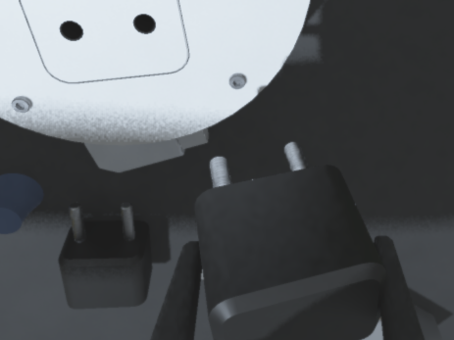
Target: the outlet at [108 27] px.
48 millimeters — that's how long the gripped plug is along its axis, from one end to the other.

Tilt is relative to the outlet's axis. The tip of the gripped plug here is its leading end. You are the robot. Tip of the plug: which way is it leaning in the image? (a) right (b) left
b

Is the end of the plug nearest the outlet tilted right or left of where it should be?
left

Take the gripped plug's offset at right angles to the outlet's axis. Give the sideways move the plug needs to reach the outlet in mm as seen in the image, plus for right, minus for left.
-42.3 mm

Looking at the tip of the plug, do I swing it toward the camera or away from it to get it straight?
Away

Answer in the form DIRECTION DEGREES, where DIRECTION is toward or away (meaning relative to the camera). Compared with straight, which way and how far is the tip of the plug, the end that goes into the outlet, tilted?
toward 2

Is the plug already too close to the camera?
No
